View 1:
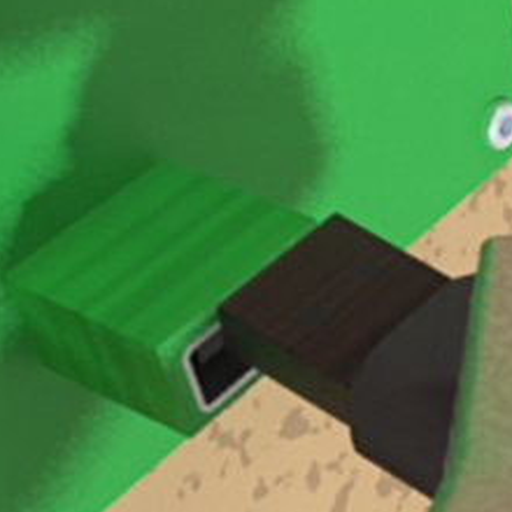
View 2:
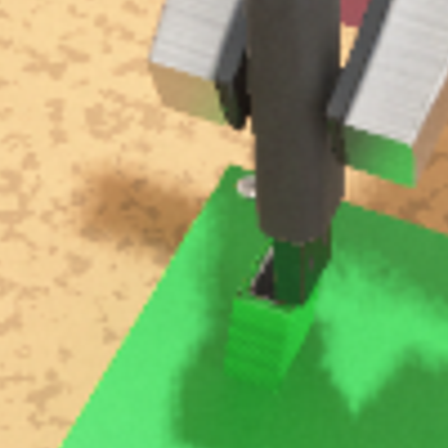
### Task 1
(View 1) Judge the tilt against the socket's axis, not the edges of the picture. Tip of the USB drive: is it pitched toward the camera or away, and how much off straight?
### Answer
Toward, 8°
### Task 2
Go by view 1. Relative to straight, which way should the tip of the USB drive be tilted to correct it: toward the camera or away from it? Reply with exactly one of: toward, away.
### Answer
away
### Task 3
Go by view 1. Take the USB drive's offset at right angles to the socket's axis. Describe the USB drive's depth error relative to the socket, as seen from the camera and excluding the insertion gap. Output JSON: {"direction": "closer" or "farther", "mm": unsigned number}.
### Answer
{"direction": "closer", "mm": 1.9}
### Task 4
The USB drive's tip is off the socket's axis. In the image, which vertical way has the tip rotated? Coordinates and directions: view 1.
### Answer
Up
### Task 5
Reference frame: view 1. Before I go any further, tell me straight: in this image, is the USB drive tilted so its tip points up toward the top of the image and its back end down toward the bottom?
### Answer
Yes
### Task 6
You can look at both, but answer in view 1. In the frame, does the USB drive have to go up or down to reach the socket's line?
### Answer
It has to go down in the frame.
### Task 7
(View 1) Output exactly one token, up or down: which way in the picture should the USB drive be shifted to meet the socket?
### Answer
down
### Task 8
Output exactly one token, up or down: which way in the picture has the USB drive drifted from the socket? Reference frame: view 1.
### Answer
up
